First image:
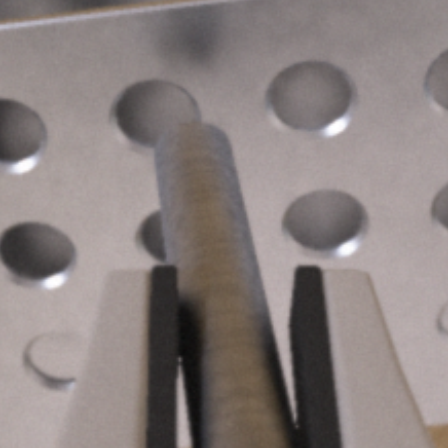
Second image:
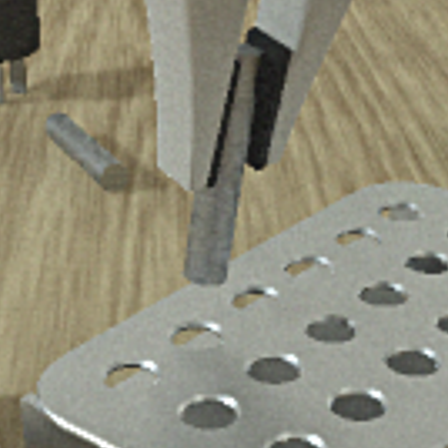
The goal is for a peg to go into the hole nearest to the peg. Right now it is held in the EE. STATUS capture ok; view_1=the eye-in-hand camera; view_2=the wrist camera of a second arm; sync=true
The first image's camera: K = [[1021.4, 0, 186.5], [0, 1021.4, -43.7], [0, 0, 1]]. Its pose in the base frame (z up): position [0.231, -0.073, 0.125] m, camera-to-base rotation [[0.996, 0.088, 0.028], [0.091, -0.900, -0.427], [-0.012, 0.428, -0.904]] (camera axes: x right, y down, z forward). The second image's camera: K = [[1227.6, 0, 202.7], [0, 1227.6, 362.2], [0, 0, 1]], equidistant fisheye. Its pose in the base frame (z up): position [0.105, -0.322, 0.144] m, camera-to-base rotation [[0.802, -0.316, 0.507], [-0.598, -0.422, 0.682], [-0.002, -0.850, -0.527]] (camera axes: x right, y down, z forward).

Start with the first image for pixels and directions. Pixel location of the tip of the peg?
x=192, y=152

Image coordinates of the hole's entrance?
x=155, y=118

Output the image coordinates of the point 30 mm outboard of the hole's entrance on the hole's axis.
x=143, y=290

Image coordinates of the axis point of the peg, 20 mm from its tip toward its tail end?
x=216, y=284

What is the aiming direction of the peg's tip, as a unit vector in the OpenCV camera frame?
[-0.11, -0.48, 0.87]

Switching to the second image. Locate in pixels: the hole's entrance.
x=196, y=334

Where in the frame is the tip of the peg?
x=204, y=276

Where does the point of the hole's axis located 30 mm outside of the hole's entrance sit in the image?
x=195, y=201

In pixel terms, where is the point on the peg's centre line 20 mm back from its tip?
x=218, y=185

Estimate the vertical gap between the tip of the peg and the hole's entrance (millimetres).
11

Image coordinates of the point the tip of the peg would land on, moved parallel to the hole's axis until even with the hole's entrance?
x=204, y=322

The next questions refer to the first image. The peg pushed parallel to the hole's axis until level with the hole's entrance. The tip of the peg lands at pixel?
x=193, y=100

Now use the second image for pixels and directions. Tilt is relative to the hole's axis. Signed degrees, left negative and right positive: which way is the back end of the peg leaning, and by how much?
+7.8°

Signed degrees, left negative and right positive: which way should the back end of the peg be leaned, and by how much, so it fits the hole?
-7.8°

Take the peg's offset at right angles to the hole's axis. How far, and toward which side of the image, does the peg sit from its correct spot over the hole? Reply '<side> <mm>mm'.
right 2mm

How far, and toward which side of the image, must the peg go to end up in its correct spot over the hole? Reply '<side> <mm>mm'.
left 2mm

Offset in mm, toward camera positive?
-5 mm

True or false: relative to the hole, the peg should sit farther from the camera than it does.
False

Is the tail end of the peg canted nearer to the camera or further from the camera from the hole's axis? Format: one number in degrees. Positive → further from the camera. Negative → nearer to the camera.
2.0

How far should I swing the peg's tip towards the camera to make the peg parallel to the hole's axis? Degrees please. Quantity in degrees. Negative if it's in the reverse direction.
-2.0

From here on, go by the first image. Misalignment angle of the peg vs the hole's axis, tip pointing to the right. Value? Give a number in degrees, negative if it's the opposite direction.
-7.3

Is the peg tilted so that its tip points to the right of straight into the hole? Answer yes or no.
no
